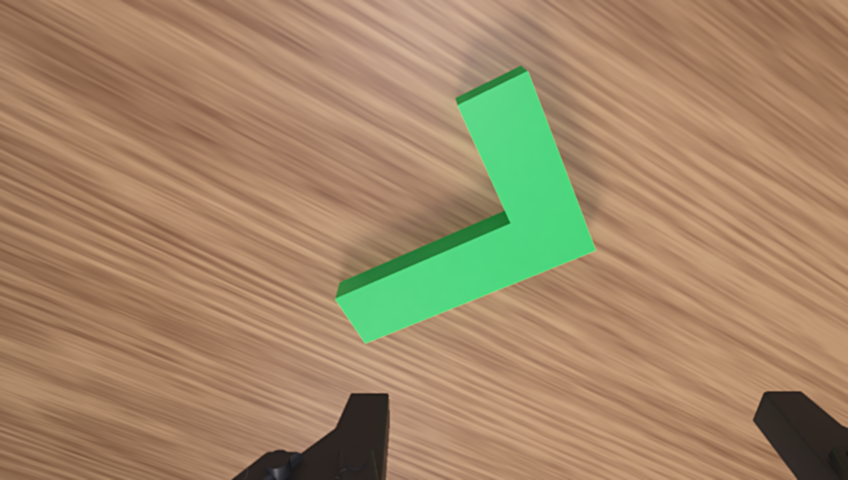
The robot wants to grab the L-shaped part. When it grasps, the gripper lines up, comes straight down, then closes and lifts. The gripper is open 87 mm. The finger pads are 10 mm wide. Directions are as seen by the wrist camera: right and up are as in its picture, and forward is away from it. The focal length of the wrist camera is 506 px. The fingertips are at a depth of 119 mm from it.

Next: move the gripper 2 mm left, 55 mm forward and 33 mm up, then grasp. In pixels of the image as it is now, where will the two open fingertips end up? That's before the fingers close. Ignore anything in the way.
(393, 259) and (646, 258)

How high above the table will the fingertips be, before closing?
16 mm

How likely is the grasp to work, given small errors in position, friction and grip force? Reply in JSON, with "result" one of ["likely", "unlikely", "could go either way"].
{"result": "unlikely"}
